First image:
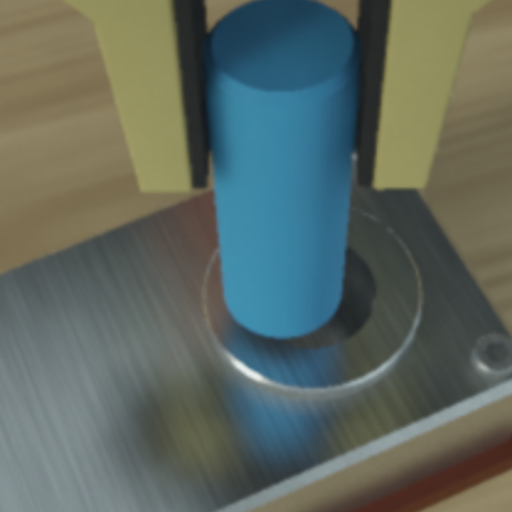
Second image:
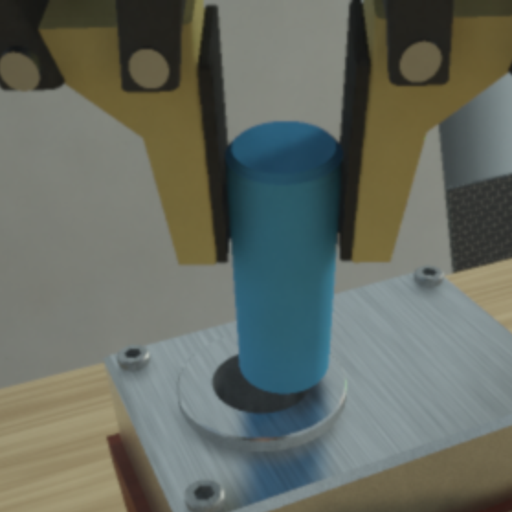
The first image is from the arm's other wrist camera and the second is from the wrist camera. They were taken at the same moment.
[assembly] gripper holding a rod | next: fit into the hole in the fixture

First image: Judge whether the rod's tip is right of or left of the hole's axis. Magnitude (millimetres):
Left, 4 mm

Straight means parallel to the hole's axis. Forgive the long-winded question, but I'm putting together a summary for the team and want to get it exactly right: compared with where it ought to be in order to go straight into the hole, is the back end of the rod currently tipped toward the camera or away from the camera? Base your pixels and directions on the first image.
Away

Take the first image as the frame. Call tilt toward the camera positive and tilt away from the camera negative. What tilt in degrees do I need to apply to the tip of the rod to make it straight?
-6°

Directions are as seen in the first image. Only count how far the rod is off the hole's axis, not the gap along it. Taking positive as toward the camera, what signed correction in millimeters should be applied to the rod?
-2 mm

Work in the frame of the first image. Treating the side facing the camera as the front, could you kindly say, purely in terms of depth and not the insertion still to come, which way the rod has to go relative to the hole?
Toward the back

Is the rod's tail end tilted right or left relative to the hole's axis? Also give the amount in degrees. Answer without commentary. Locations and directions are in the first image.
0 deg
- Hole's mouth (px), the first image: [311, 291]
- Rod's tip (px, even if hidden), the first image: [282, 292]
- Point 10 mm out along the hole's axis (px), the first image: [313, 254]
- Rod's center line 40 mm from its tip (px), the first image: [282, 71]
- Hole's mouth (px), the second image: [261, 380]
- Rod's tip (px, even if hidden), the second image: [284, 364]
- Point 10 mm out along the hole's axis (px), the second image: [260, 338]
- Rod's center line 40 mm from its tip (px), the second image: [283, 171]
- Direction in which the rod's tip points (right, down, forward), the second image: [0.04, 0.63, 0.77]
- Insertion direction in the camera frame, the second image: [0.03, 0.71, 0.70]
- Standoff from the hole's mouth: 2 mm
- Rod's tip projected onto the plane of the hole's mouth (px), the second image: [284, 374]
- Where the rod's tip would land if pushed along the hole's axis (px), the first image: [282, 301]

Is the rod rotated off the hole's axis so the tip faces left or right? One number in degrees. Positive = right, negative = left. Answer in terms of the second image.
0
